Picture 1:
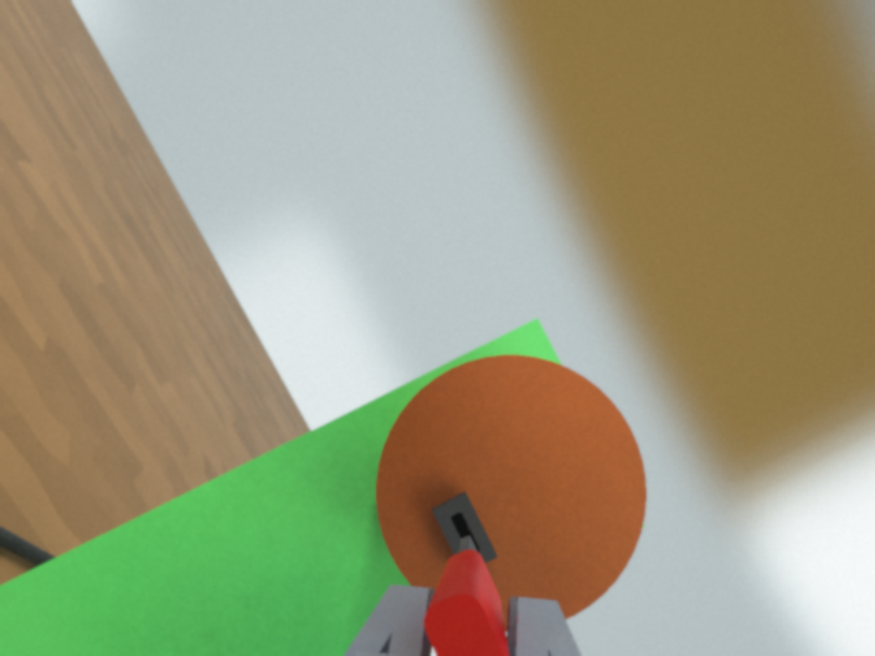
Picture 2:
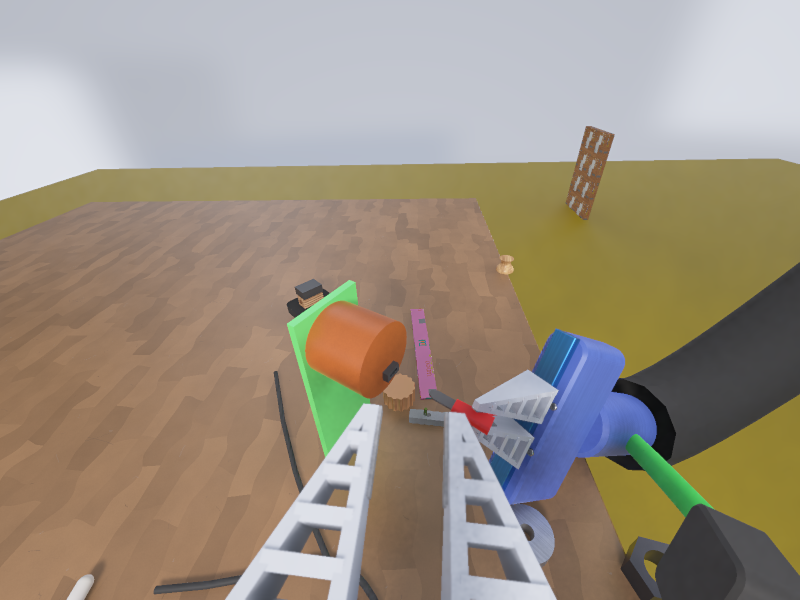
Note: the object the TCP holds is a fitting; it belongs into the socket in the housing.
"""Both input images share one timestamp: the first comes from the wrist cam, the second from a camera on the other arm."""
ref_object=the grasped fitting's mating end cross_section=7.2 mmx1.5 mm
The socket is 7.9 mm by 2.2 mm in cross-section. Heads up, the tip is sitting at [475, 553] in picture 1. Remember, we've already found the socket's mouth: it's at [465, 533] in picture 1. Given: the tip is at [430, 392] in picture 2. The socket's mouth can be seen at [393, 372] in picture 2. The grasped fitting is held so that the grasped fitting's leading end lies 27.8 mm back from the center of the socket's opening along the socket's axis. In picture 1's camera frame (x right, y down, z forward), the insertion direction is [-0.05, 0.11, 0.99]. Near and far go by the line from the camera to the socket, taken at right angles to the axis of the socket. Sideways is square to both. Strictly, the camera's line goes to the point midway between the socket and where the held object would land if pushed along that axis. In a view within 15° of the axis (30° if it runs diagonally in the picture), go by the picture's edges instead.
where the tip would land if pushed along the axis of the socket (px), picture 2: [392, 374]
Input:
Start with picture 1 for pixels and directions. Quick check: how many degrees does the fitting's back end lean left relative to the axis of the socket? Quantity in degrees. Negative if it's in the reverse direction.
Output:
6
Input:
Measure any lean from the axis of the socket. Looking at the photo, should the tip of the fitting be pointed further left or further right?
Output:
It should be pointed further left.
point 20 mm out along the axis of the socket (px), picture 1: [475, 551]
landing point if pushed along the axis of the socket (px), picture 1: [461, 528]
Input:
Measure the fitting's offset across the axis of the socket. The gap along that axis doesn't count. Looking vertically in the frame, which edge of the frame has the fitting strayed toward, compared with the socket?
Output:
The top edge
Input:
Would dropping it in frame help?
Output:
Yes
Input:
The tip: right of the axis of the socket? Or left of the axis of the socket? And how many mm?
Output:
left, 1 mm
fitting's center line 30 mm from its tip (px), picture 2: [475, 417]
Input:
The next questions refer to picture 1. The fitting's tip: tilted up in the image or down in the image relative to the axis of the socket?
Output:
up
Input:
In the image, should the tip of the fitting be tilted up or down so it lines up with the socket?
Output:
down
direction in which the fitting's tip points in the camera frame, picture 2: [-0.85, -0.39, 0.36]
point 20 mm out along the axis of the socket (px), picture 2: [420, 385]
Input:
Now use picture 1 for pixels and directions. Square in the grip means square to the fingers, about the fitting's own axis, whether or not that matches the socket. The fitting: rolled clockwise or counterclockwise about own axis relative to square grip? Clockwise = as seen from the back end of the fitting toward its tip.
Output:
counterclockwise
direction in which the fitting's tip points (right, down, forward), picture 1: [0.06, 0.03, 1.00]
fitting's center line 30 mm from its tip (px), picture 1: [470, 619]
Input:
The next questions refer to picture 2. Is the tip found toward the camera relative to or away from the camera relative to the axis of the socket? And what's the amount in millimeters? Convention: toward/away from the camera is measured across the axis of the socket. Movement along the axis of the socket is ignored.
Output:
toward, 1 mm
